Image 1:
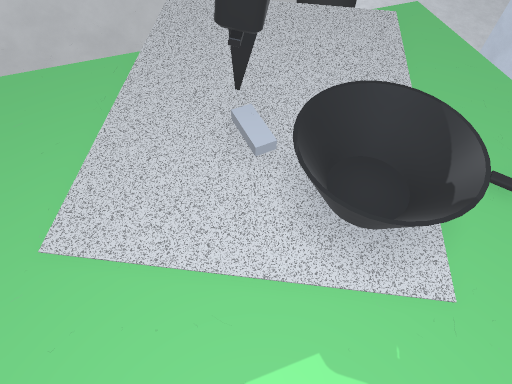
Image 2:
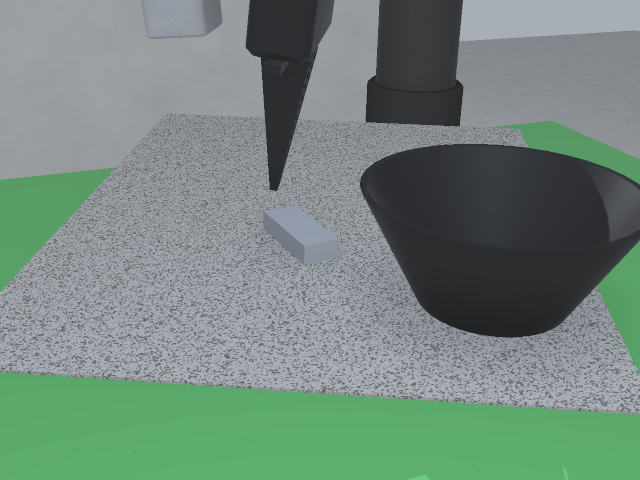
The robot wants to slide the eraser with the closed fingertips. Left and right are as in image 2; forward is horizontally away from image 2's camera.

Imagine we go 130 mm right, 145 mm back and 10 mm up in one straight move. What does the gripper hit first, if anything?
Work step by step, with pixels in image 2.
Path of the gripper's tip: (274, 187) to (539, 286)
Height above the table: 15 mm to 25 mm
After 76 mm, a finger hits the bowl at (383, 159).
Answer: The bowl
